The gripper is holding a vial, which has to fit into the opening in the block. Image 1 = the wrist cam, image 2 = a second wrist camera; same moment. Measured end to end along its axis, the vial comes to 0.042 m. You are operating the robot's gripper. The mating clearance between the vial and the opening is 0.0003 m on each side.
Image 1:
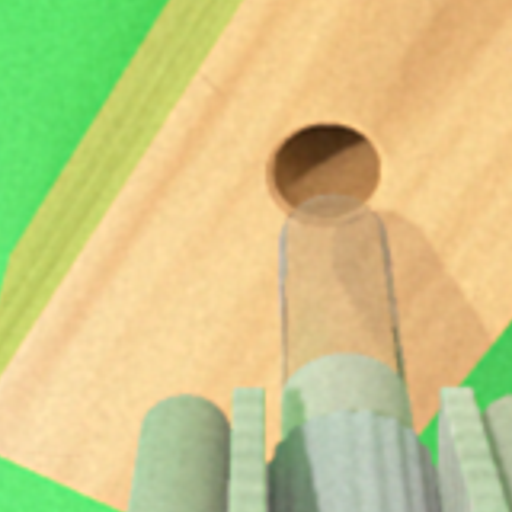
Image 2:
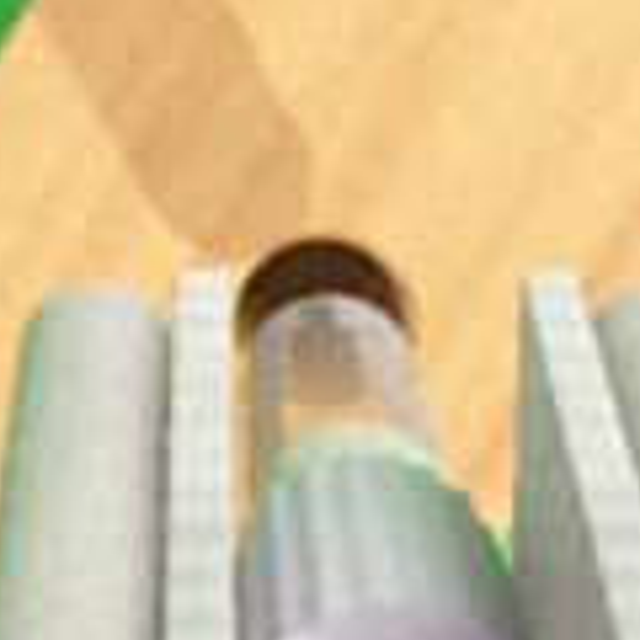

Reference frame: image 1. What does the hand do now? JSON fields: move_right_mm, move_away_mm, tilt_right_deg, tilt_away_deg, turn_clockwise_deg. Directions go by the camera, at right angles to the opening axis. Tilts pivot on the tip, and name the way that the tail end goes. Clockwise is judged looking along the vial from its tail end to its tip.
{"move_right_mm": -0.1, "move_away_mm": -0.1, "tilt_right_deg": 0, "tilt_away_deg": 0, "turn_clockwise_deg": 0}
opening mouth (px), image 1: (327, 174)
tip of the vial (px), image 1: (332, 236)
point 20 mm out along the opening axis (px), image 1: (338, 315)
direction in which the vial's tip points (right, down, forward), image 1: [0.01, -0.44, 0.90]
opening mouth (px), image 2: (320, 326)
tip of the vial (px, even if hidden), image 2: (327, 377)
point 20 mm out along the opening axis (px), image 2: (340, 448)
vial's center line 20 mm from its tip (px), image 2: (352, 520)
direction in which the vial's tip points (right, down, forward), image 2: [-0.01, -0.06, 1.00]
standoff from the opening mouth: 9 mm
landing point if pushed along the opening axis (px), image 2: (318, 324)
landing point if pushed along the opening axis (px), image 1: (328, 175)
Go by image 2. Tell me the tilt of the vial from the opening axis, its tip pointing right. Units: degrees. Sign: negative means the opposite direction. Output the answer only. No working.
0
